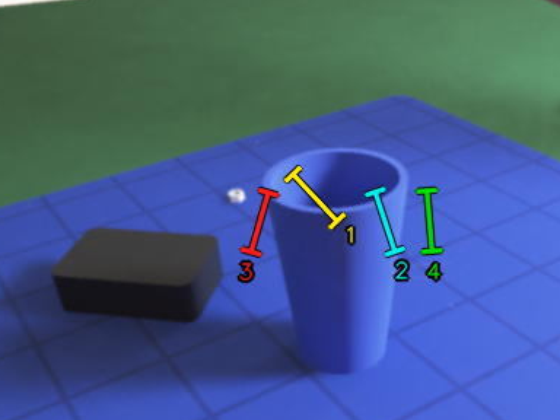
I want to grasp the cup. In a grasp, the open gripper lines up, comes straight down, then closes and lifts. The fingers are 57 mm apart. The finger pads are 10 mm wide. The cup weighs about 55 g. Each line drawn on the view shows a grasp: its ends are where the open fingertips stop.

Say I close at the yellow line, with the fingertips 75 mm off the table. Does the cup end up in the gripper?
Yes
